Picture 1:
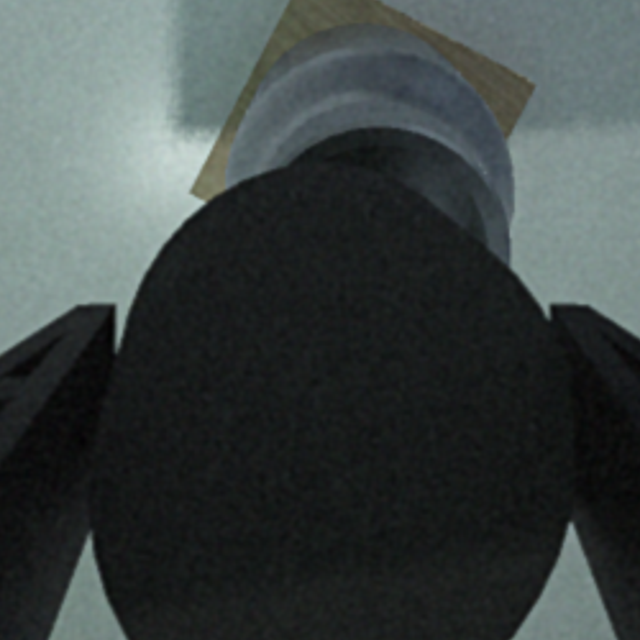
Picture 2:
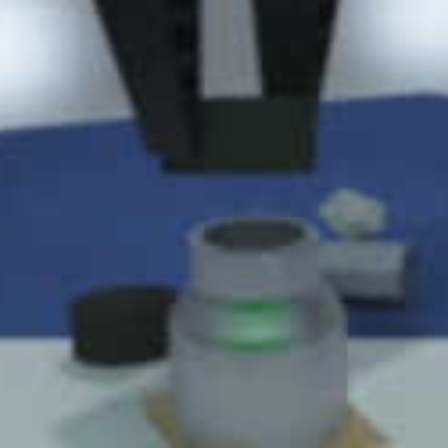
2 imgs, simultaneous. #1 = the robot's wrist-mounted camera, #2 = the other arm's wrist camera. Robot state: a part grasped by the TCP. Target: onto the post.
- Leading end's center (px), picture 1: (314, 356)
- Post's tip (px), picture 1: (378, 254)
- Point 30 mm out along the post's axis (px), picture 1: (397, 380)
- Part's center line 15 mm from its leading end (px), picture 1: (337, 426)
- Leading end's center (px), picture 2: (238, 172)
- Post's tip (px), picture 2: (253, 233)
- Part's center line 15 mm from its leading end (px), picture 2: (237, 120)
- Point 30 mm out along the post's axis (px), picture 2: (249, 134)
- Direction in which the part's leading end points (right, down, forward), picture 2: [0.01, 1.00, -0.01]
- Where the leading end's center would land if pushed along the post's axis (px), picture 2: (241, 242)
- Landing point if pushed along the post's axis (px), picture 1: (318, 273)
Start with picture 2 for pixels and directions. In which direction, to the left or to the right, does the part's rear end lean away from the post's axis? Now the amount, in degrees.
Right, 1°
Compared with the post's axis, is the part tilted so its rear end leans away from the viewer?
Yes
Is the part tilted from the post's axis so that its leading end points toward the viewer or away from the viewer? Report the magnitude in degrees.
Toward, 12°
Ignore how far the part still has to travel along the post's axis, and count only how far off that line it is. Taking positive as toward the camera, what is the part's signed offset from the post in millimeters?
+8.7 mm
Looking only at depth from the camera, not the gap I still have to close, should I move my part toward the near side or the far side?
Toward the far side.
